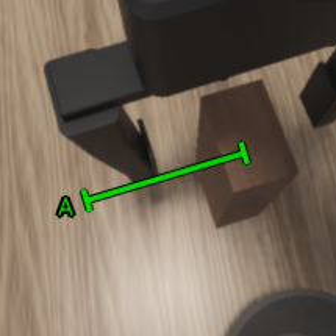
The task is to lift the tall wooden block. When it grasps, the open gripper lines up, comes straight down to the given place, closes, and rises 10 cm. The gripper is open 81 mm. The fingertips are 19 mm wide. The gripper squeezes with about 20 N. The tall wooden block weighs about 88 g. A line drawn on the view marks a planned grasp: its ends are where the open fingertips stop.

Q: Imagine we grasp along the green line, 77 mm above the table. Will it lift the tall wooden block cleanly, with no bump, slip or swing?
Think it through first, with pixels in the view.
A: Open fingertips: (86, 200) and (244, 153)
Way in: a finger hits the tall wooden block at (263, 146).
Answer: No
